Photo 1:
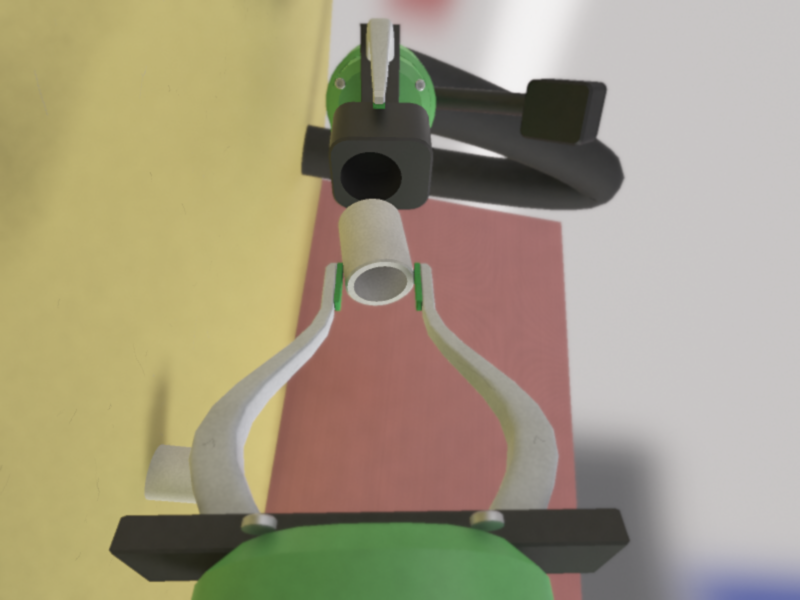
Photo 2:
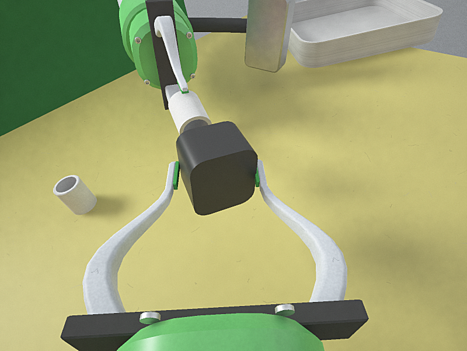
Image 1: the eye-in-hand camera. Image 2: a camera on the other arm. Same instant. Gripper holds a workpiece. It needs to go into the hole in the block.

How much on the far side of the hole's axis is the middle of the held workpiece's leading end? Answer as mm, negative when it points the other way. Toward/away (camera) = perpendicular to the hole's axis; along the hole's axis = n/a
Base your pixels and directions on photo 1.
-2.0
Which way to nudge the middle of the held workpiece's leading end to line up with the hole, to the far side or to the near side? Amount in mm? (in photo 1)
2.0 mm to the far side
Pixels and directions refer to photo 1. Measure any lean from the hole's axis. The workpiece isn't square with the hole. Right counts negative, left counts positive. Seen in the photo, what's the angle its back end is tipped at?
-8°
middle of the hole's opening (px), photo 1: (371, 178)
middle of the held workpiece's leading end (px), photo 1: (369, 223)
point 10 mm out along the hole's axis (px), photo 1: (370, 196)
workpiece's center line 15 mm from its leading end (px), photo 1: (375, 257)
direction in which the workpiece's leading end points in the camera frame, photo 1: [-0.16, -0.75, 0.64]
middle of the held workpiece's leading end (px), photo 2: (196, 129)
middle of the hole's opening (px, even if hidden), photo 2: (207, 158)
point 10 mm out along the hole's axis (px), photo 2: (201, 147)
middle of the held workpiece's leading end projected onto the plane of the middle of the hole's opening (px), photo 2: (211, 157)
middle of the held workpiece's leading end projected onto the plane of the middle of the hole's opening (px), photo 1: (371, 173)
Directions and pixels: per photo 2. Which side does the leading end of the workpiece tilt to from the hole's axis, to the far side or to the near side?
far side
